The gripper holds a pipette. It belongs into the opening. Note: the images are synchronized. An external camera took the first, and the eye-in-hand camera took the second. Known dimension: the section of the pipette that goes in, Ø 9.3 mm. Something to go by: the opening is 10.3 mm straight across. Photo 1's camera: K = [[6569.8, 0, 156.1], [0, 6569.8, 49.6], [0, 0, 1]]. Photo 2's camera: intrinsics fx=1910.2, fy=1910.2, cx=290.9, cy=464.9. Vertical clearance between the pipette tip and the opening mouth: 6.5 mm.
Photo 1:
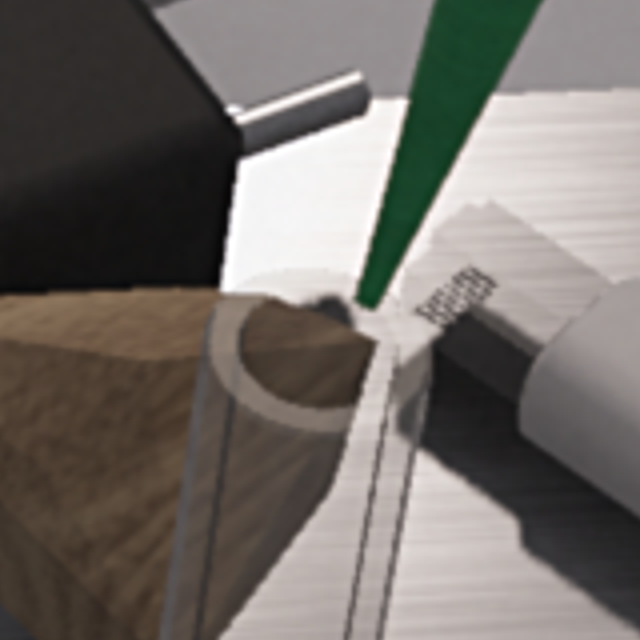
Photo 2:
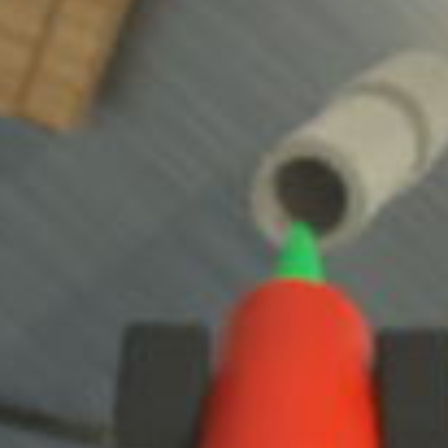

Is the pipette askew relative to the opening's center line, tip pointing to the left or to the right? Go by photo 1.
left
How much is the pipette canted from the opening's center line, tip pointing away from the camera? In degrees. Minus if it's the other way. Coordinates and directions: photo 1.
-6
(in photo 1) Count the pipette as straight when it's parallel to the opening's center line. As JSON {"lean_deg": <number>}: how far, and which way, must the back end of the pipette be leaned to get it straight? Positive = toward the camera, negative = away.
{"lean_deg": 6}
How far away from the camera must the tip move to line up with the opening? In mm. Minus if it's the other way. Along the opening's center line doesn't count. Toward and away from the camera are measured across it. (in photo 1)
1.3
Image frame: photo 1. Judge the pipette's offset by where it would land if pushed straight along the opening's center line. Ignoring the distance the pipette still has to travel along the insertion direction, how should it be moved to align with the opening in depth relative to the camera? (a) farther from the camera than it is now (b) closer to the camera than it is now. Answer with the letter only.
a
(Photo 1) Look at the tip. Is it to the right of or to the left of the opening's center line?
right
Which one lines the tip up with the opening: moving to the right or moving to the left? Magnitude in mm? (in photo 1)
left, 2.6 mm
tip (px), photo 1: (366, 301)
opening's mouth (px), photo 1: (317, 348)
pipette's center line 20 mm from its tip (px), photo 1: (459, 68)
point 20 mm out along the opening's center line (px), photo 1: (353, 131)
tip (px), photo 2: (298, 230)
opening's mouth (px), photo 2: (306, 198)
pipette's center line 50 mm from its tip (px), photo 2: (292, 366)
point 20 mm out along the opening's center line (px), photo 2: (275, 226)
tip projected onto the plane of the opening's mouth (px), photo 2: (308, 221)
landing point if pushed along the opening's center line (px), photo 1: (355, 370)
